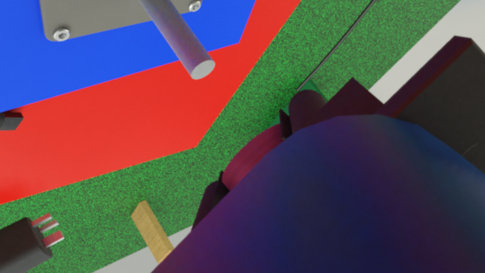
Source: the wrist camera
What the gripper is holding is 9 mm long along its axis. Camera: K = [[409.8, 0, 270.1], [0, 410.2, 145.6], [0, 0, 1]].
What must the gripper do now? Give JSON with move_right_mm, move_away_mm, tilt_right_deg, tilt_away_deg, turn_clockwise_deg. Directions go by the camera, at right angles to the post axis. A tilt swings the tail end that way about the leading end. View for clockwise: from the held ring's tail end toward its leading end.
{"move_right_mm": 1.4, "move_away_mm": 4.0, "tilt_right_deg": -6, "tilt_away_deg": 3, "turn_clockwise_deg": 0}
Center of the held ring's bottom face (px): (257, 153)
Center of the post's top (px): (203, 69)
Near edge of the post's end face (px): (199, 64)
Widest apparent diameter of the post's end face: 27 px
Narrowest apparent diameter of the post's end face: 13 px
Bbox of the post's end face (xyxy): [191, 60, 214, 79]
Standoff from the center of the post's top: 0.0409 m
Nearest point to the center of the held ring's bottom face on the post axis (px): (262, 153)
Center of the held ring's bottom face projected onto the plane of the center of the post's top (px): (197, 67)
